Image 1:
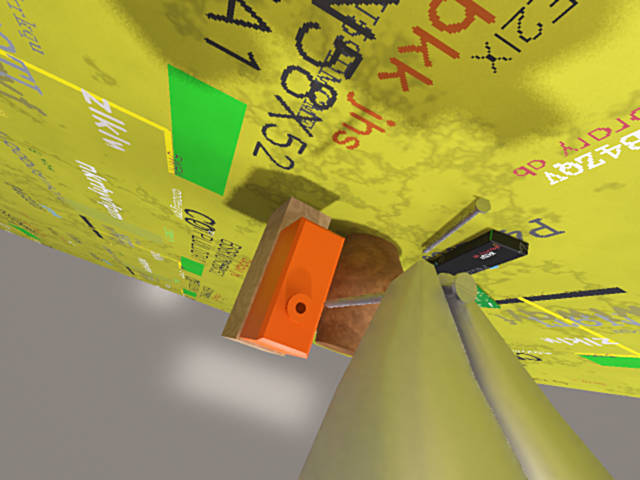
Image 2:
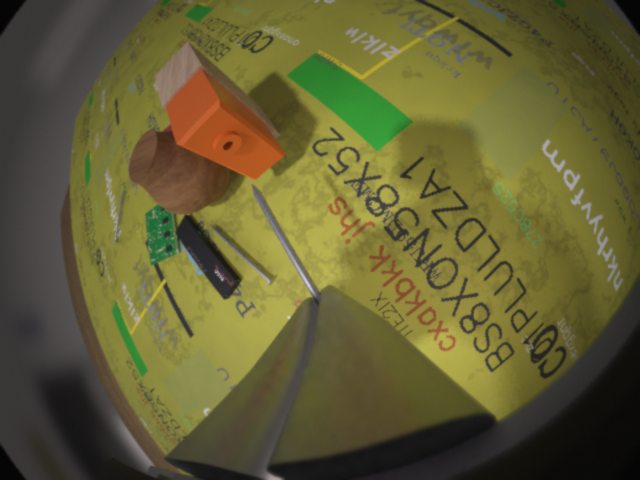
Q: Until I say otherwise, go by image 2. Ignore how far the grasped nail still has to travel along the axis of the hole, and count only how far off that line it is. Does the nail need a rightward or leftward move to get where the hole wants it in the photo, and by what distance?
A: Leftward, 1.0 mm

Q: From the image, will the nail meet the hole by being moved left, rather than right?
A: Yes

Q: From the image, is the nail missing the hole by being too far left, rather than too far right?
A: No
